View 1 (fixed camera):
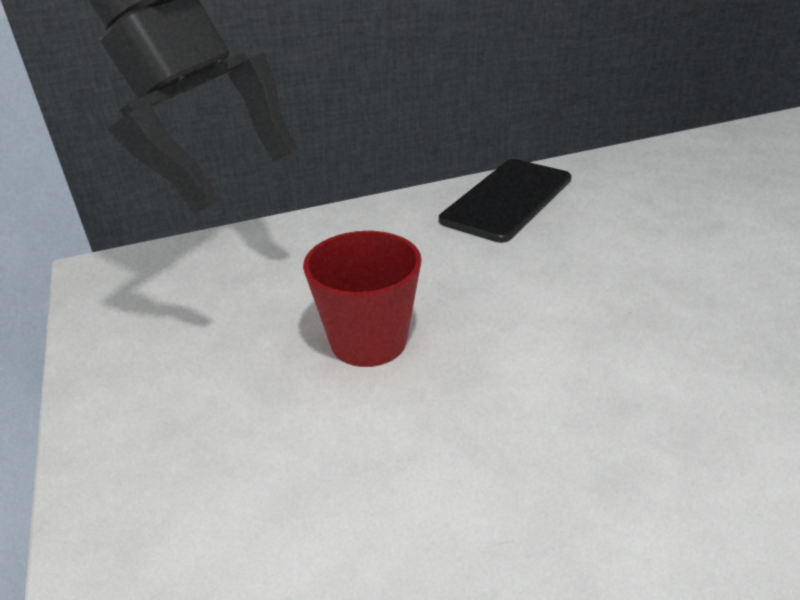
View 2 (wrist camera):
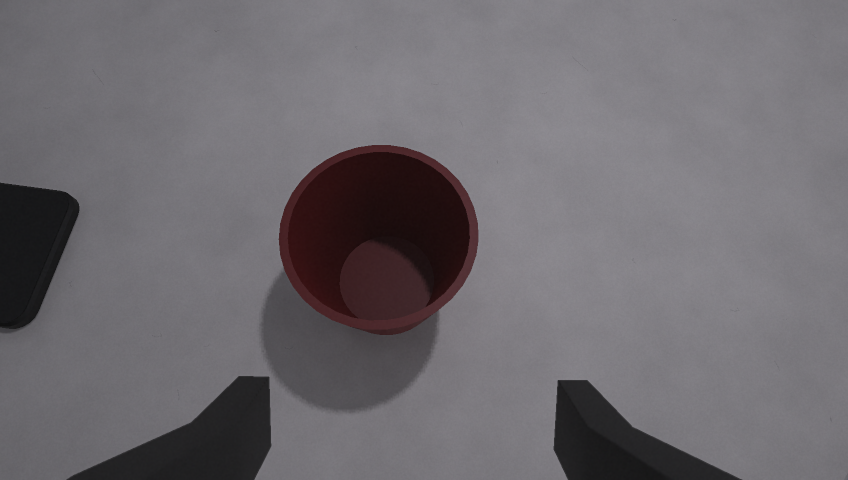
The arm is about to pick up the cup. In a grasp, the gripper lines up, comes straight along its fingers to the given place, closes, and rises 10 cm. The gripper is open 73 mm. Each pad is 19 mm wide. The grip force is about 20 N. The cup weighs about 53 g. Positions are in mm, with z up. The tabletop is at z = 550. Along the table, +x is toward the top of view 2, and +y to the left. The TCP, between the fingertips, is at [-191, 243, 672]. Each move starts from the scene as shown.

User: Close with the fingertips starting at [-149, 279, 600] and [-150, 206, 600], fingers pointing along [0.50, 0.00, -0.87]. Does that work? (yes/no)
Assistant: no

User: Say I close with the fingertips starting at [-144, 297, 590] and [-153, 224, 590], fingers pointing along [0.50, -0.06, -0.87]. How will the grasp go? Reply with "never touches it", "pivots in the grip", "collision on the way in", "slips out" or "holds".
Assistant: slips out
